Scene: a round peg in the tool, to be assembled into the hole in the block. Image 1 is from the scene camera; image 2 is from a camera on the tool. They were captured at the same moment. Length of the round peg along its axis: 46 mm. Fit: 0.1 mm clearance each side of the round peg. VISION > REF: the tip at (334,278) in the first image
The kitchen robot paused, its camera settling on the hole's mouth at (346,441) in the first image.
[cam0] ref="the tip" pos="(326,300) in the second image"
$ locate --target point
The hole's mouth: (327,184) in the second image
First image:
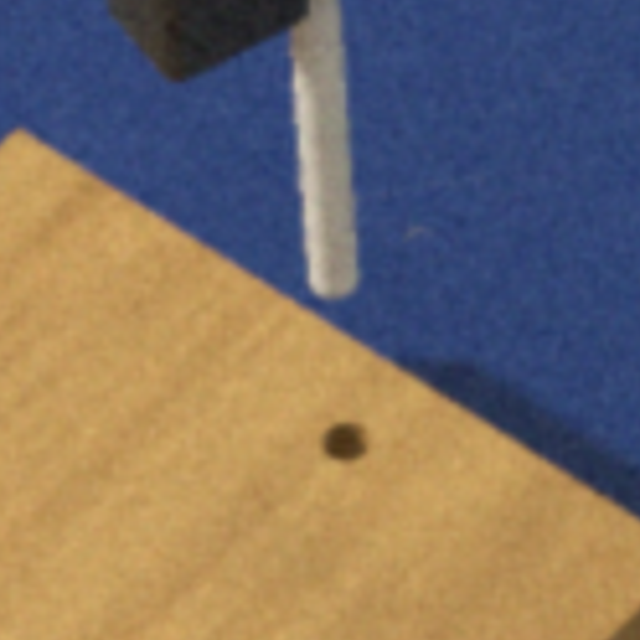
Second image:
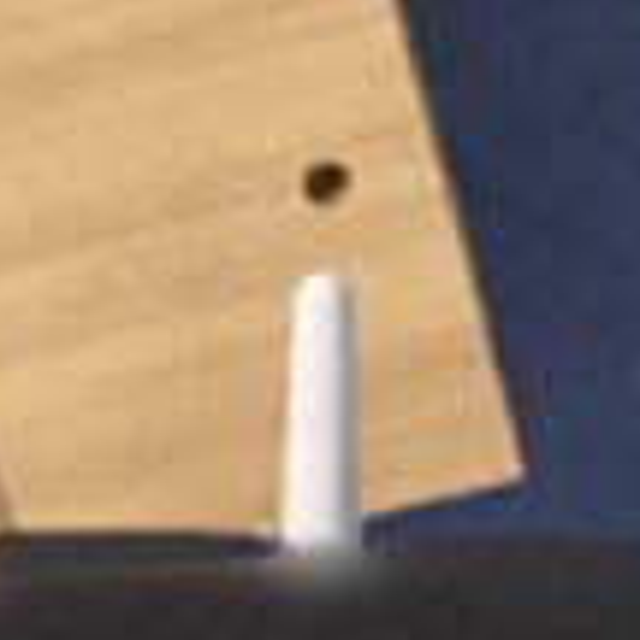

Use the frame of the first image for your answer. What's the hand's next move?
It's lined up and straight, so slide it straight in.
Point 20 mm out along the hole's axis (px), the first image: (335,295)
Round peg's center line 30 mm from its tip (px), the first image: (316,44)
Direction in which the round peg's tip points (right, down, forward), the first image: [0.02, 0.68, 0.73]
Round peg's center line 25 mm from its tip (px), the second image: (323,499)
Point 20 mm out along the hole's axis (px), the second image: (326,286)
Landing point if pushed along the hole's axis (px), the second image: (327,185)
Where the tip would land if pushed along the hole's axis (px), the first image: (346,442)
